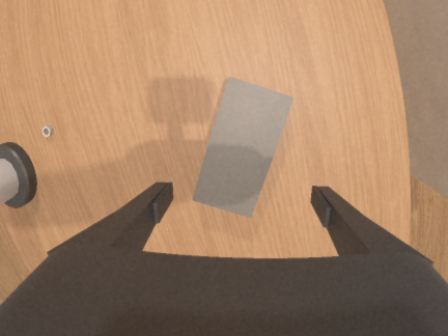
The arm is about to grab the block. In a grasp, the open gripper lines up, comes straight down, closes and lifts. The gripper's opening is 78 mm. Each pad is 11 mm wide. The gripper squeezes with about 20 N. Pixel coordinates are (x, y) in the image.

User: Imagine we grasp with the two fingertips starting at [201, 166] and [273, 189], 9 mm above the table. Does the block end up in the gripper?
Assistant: Yes
